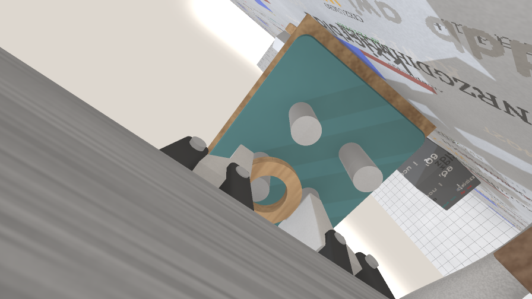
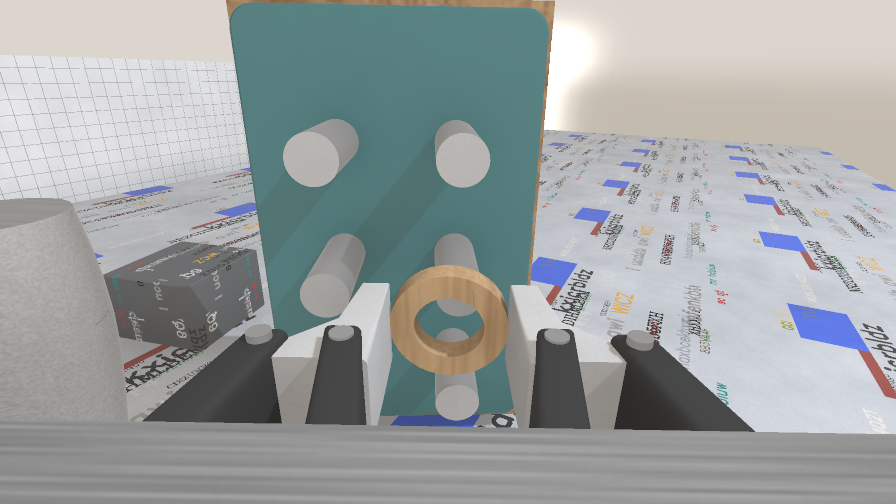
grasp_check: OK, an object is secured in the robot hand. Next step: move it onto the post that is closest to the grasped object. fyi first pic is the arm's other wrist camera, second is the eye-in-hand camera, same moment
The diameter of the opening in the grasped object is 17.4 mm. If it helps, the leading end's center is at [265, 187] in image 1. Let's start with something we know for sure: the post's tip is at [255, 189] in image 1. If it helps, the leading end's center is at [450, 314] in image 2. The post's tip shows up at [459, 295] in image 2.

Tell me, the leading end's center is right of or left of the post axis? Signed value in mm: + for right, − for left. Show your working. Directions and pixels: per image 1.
Leading end at [265, 187], post at [255, 189]
Gap along the axis ≈ 2.0 mm
Pushed straight on, it lands at [266, 185]
Its miss has a component of 10.1 px right
Scale that way ≈ 2.27 px/mm
Offset = 10.1 / 2.27 = 4.4 mm
=> 4.4
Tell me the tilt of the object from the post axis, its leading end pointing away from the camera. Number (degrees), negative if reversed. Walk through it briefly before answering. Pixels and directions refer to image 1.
Leading end at [265, 187]
10 mm back along its center line: [267, 199]
If it were straight, that would be at [264, 199]
The difference has a component of 0.6 px toward the camera
At about 2.19 px/mm, that's 0.6 / 2.19 = 0.3 mm
Its tail end leans asin(0.3 / 10) = 2° that way, so its leading end points away from the camera
=> 2
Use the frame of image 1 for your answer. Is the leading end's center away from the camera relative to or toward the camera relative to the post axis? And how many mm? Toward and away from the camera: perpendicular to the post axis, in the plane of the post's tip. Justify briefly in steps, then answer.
Image 1: leading end at [265, 187], post at [255, 189]
Image 2: leading end at [450, 314], post at [459, 295]
Let g be the gap along the axis, d the offset away from image 1's camera, and s the offset to the right in image 1
s ≈ 4.5 mm
In image 1 it looks -1.5 mm out along the axis: 0.49 g + 0.87 d - 0.03 s = -1.5
In image 2 it looks 4.6 mm out along the axis: 0.46 g - 0.83 d + 0.33 s = 4.6
Solving: g = 2.0 mm, d = -2.7 mm
=> toward, 2.7 mm
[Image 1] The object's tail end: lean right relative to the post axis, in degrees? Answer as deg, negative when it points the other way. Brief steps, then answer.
Leading end at [265, 187]
10 mm back along its center line: [267, 199]
If it were straight, that would be at [264, 199]
The difference has a component of 3.1 px right
At about 2.52 px/mm, that's 3.1 / 2.52 = 1.2 mm
Its tail end leans asin(1.2 / 10) = 7° that way, so its leading end points left
=> 7
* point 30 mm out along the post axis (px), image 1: [247, 232]
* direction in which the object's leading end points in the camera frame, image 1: [-0.08, -0.34, 0.94]
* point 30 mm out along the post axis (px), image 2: [469, 365]
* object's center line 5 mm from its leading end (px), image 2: [448, 326]
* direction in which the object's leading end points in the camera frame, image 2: [0.06, -0.44, 0.89]
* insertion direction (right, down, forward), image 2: [-0.04, -0.37, 0.93]
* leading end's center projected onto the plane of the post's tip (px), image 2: [449, 310]
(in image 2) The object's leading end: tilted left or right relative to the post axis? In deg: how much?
right, 6°
